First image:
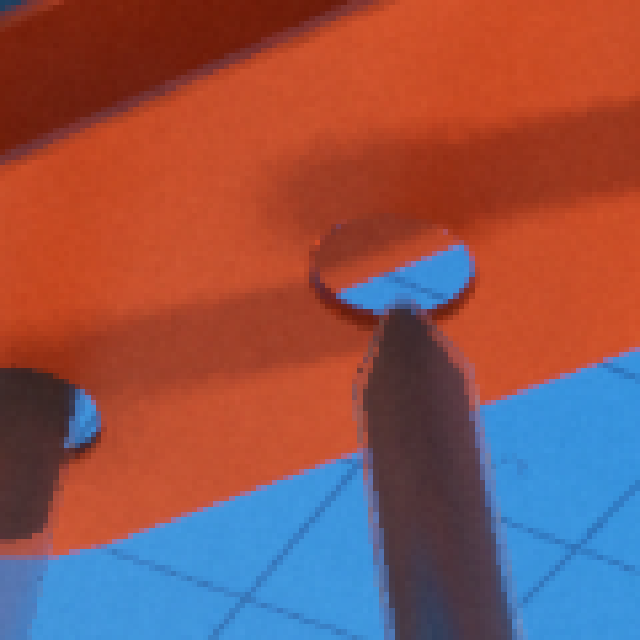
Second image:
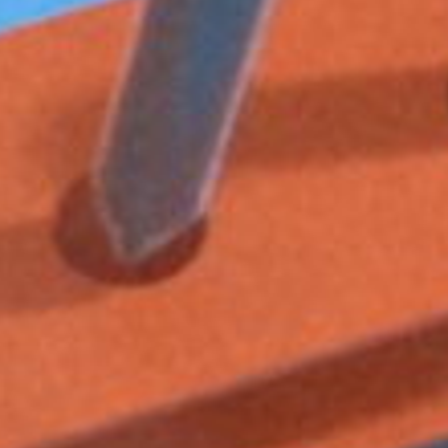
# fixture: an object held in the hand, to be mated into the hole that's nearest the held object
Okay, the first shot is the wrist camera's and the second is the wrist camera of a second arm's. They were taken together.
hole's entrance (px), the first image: [392, 275]
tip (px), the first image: [400, 306]
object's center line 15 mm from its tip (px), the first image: [427, 472]
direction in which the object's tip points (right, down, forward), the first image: [-0.18, -0.53, 0.83]
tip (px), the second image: [129, 251]
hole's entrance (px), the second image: [128, 222]
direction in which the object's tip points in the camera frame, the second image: [-0.16, 0.59, 0.79]
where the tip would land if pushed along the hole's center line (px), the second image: [129, 254]
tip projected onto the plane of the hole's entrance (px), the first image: [401, 303]
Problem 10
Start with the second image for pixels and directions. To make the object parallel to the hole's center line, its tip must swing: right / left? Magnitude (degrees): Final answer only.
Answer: 10.9 degrees right
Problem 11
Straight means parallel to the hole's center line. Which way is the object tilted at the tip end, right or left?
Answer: Left
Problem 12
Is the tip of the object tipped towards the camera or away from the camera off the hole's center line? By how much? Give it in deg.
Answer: 1.0 degrees towards
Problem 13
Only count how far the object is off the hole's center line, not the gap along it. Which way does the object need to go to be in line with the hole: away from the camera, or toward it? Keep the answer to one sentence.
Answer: It needs to go away from the camera.
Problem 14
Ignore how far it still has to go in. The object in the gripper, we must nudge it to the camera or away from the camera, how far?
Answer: Away from the camera, 2.8 mm.
